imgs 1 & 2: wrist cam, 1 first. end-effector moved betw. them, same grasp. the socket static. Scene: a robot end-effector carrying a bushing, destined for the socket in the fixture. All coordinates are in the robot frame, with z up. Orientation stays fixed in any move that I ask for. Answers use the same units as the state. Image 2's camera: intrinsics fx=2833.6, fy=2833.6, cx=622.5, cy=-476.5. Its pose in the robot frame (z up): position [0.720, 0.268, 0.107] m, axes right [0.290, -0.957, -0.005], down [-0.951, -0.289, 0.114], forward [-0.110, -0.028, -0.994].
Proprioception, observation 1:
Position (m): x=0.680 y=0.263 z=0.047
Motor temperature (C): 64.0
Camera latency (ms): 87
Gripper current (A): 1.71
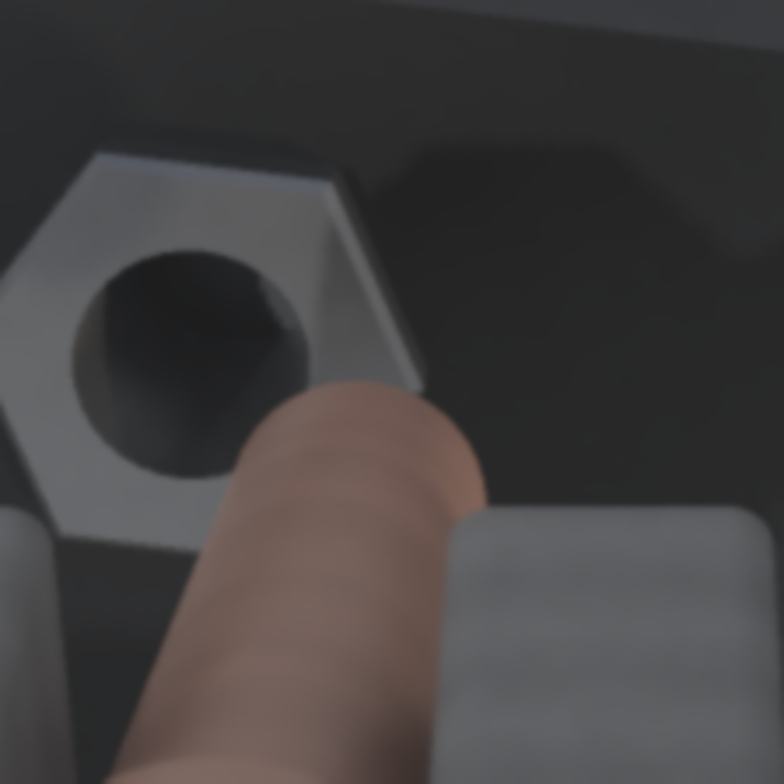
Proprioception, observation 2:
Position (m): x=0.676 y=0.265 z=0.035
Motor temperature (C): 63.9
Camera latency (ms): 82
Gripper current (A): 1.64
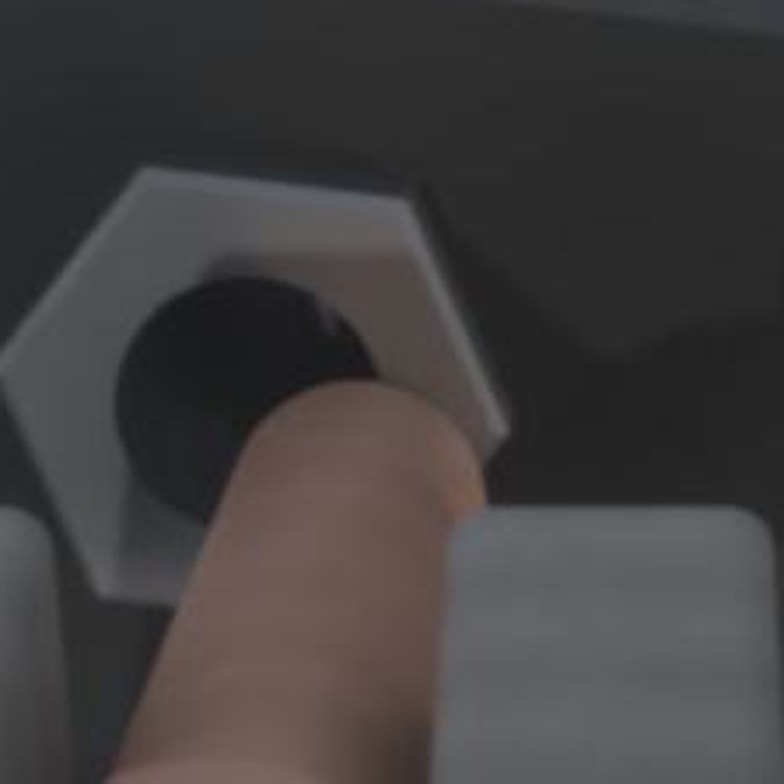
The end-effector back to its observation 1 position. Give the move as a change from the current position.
x=0.004 y=-0.002 z=0.012

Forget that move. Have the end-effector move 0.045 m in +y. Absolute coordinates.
x=0.676 y=0.310 z=0.035
